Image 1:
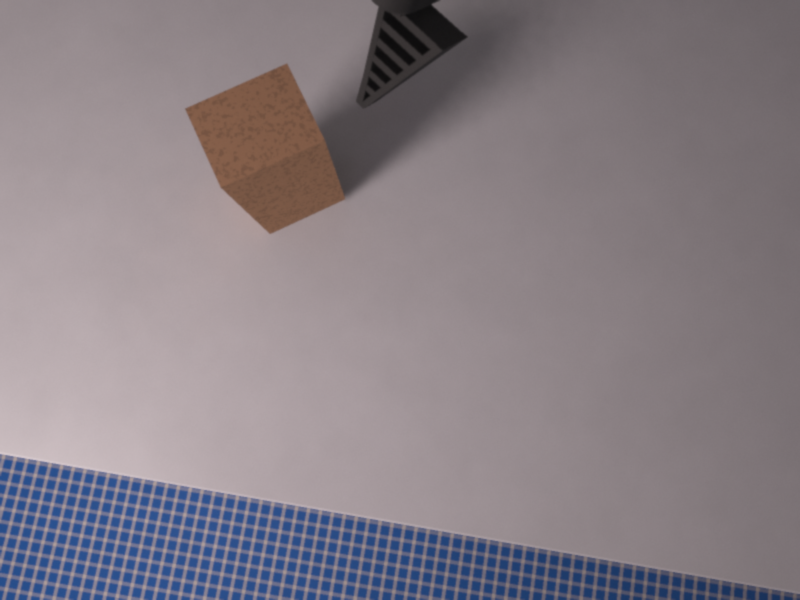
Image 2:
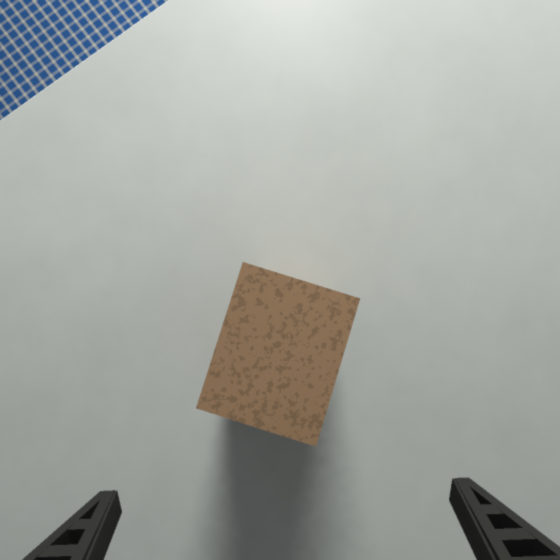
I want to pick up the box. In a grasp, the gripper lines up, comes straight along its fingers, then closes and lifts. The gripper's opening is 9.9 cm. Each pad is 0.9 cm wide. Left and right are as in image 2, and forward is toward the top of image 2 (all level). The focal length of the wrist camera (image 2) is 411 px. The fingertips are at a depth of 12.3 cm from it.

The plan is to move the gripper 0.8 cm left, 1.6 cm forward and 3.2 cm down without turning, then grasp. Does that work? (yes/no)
no

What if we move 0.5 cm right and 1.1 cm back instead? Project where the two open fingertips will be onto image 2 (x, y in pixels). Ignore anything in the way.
[135, 538] and [467, 526]

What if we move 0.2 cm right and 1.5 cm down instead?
[143, 480] and [438, 469]

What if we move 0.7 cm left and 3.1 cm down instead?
[134, 462] and [398, 453]

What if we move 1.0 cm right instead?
[152, 501] and [482, 489]

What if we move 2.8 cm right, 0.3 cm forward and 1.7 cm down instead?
[222, 468] and [510, 458]

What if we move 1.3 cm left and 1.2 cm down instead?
[95, 484] and [397, 473]

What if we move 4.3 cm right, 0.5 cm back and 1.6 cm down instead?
[264, 494] and [556, 483]
